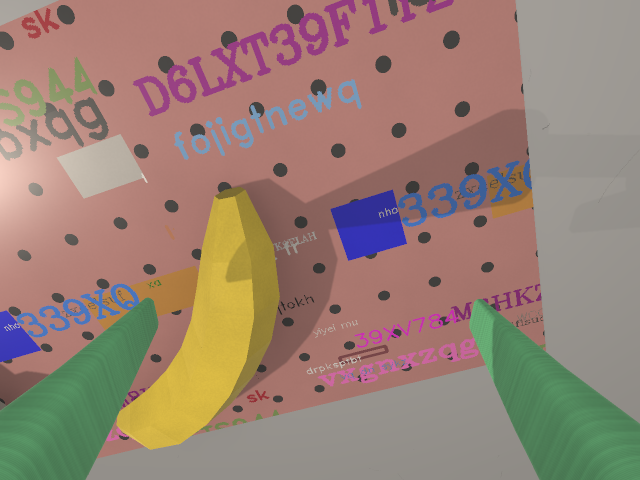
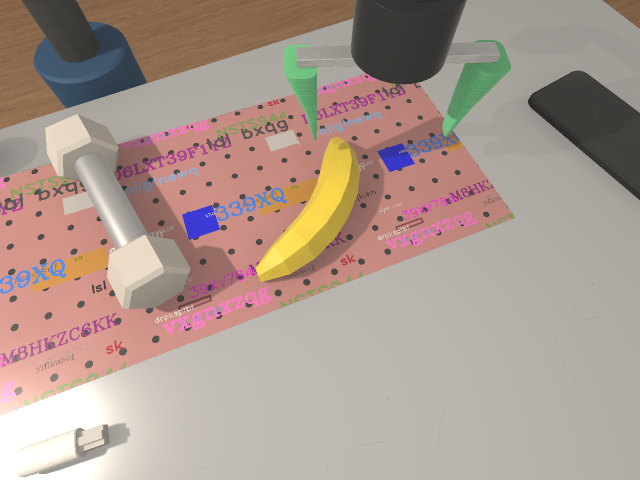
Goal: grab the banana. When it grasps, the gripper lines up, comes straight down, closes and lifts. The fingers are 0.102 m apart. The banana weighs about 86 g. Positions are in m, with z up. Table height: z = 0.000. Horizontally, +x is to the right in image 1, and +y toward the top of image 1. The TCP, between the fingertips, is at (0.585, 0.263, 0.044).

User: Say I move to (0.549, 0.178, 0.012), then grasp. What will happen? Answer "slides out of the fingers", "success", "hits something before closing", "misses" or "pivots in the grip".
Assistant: hits something before closing

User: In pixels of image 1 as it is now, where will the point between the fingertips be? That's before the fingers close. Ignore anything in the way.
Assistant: (244, 410)
